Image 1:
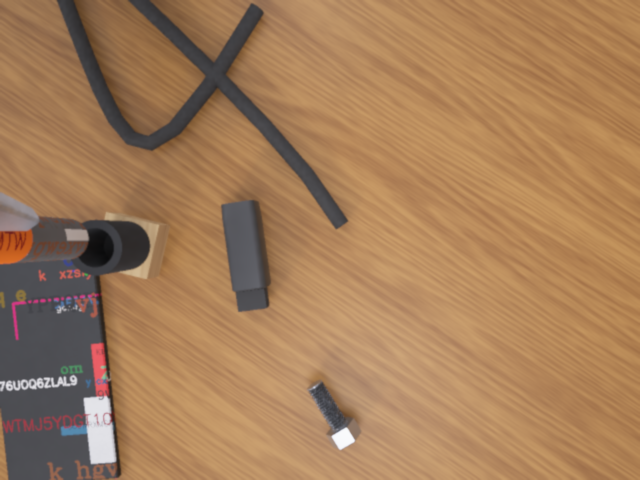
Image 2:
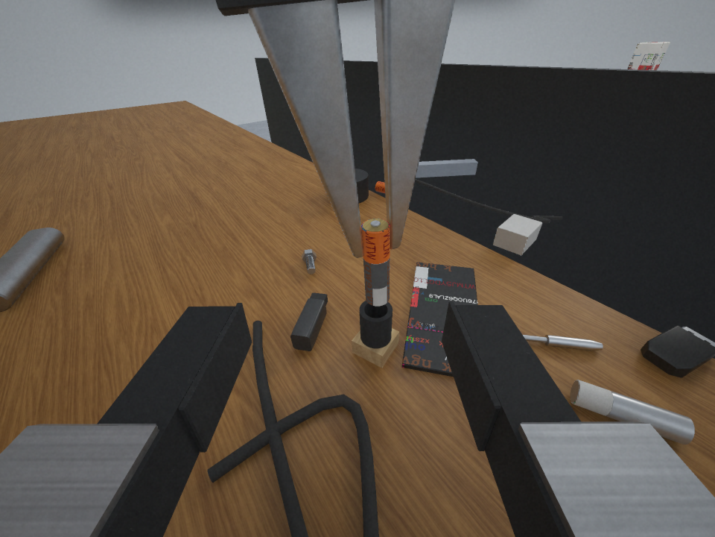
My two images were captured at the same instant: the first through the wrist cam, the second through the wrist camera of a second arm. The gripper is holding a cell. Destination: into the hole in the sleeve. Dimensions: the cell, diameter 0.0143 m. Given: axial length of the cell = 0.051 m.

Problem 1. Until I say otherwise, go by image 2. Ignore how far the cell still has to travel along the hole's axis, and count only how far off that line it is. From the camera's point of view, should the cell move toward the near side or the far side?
Toward the far side.
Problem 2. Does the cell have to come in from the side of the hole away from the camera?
No
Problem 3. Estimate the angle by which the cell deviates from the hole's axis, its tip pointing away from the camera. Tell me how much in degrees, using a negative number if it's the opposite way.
+1
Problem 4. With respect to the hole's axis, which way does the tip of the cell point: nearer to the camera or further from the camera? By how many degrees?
Further, 1°
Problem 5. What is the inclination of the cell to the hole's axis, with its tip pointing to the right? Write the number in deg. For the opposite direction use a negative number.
+2
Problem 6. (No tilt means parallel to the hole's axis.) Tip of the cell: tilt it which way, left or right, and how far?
2° to the left
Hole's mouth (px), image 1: x=94, y=247
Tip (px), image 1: x=69, y=239
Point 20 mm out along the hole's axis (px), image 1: x=63, y=249
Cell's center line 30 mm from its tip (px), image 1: x=11, y=238
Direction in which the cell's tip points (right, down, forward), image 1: [0.05, 0.00, 1.00]
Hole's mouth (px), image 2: x=375, y=309
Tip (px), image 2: x=377, y=298
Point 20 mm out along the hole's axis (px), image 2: x=376, y=285
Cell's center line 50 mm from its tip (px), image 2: x=375, y=224
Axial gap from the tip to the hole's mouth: 13.5 mm
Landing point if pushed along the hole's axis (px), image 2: x=377, y=313
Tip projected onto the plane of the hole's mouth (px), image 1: x=89, y=238
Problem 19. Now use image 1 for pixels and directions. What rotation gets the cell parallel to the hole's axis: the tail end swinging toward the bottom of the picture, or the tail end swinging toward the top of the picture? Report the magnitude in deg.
Down, 1°
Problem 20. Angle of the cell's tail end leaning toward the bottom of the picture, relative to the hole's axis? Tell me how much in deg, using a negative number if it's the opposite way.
-1
